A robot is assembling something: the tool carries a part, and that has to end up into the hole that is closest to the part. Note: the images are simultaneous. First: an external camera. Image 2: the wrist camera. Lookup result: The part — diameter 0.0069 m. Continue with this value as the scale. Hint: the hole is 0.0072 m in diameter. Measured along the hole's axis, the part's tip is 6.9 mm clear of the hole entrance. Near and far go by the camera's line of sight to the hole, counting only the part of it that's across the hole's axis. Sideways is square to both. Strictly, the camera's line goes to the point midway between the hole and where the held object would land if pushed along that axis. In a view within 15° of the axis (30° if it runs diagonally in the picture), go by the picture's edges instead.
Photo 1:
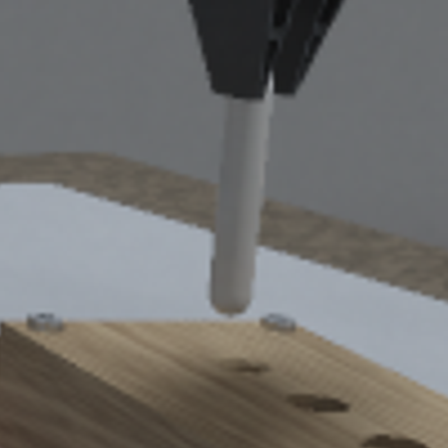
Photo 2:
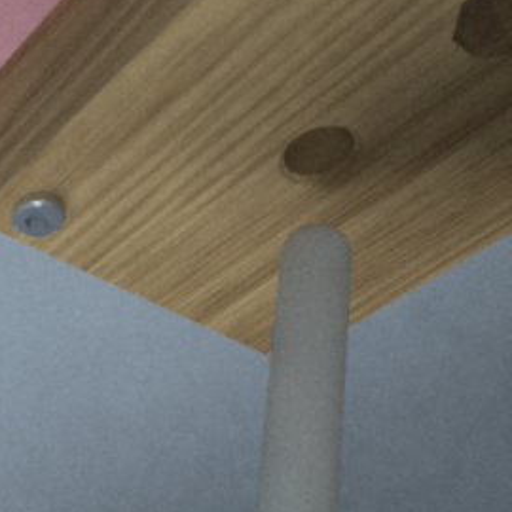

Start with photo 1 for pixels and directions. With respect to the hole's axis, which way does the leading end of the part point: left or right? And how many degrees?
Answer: Right, 2°
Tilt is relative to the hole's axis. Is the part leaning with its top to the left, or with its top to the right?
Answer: Top to the left
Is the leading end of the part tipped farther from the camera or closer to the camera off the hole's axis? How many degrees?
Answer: Closer, 17°
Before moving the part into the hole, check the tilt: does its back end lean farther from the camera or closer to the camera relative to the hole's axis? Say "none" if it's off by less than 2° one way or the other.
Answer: Farther
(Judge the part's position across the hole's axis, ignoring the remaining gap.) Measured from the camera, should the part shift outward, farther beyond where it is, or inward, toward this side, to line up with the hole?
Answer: Inward
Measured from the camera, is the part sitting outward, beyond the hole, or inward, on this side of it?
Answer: Outward
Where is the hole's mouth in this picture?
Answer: [244, 365]
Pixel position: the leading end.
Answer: [228, 316]
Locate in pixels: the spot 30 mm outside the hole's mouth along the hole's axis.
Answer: [269, 173]
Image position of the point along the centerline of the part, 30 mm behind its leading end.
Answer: [246, 123]
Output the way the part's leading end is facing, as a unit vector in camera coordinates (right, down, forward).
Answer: [-0.10, 1.00, 0.03]
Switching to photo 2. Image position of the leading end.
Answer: [318, 229]
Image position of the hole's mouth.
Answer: [320, 156]
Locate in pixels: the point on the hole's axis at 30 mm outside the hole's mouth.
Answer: [406, 394]
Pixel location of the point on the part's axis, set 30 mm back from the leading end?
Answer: [297, 496]
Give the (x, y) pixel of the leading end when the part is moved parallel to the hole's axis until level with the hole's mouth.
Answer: [302, 183]
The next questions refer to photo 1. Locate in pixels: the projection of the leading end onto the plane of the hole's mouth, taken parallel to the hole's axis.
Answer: [222, 359]
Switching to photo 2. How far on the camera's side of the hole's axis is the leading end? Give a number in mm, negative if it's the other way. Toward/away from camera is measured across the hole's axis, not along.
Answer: -3.2
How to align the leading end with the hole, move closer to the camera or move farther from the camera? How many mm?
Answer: Closer, 3.2 mm
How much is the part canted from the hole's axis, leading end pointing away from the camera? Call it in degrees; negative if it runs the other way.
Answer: 0
